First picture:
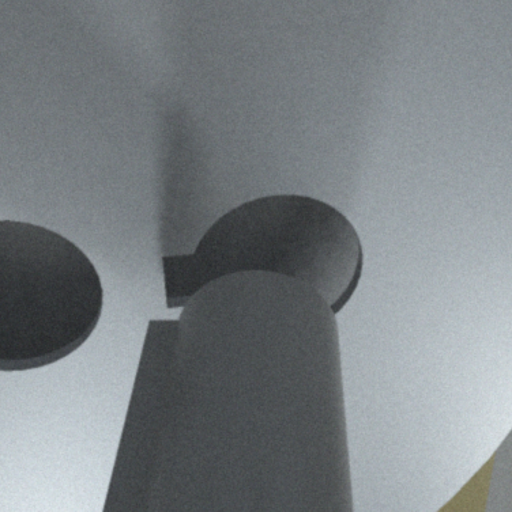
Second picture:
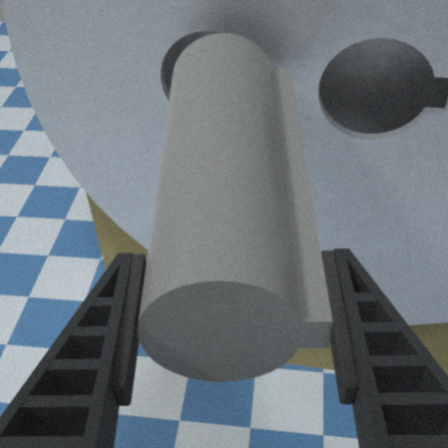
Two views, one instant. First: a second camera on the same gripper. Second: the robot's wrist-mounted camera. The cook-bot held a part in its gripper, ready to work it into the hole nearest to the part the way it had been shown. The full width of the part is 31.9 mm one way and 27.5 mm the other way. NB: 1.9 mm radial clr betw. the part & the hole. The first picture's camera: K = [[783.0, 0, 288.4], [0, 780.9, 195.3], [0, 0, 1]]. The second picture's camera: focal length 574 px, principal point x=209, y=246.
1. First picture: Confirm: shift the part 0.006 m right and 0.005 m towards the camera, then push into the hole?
No. Tilt the part's tail end 10° right, pivoting on its tip. Then make that move, and push it straight in.
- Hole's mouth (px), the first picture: x=277, y=271
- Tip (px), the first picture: x=257, y=336
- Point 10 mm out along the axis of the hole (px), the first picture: x=288, y=304
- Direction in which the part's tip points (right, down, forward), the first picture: [0.00, -0.49, 0.87]
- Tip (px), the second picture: x=222, y=82
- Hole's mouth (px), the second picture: x=212, y=82
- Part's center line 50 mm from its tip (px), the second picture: x=221, y=200
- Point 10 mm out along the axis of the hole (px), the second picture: x=205, y=100
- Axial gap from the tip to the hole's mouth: 0.010 m
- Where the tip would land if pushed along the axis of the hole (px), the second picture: x=229, y=64
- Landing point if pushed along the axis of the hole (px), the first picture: x=249, y=301
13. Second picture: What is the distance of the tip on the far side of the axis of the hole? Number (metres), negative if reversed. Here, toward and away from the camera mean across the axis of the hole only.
-0.007
